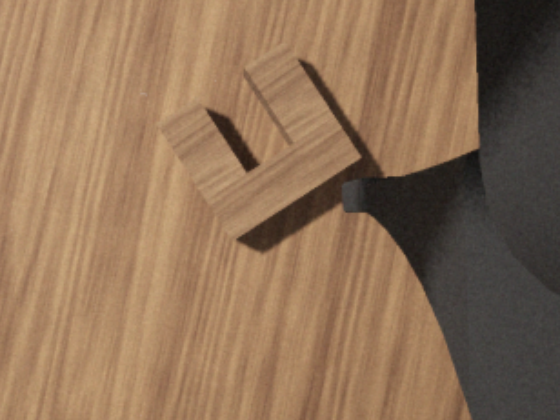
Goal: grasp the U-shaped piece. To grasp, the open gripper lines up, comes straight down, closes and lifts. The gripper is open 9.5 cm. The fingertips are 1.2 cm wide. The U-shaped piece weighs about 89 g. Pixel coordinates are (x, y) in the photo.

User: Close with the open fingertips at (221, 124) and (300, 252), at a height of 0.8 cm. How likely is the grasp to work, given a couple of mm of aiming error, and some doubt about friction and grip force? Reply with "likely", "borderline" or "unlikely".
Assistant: borderline
